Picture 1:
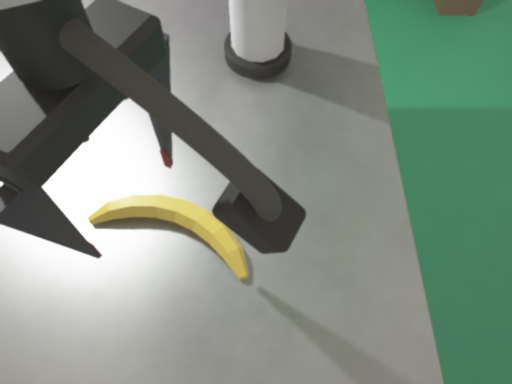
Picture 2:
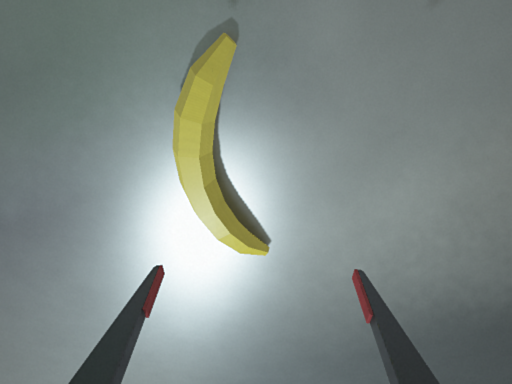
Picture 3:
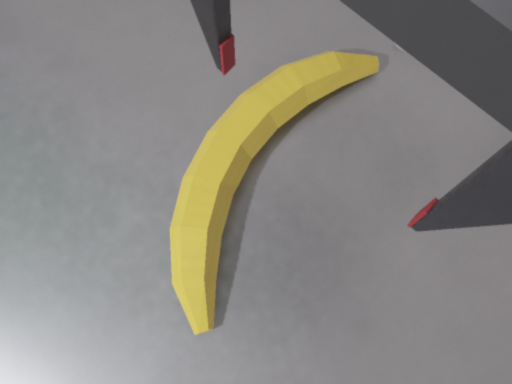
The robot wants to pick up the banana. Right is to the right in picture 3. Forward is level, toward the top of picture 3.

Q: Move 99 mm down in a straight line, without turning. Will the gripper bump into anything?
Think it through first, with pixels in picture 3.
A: Path of the gripper's tip: (318, 142) to (298, 204)
Height above the table: 98 mm to -1 mm
After 76 mm, a finger hits the banana at (230, 138).
Answer: Yes.
